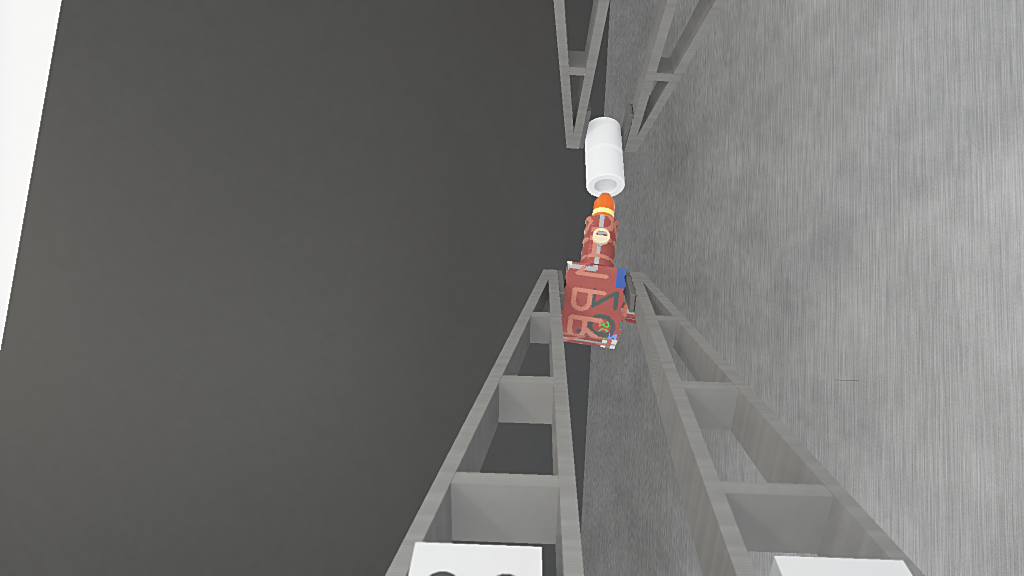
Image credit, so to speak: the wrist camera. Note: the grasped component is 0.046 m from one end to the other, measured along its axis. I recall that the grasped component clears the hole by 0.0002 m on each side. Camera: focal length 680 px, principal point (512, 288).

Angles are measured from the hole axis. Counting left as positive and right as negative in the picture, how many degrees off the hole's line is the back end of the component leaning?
9°
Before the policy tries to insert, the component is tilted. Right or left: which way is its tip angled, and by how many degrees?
Right, 9 degrees
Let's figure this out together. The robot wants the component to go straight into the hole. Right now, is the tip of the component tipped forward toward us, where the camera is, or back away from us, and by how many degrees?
Forward toward us, 5 degrees.
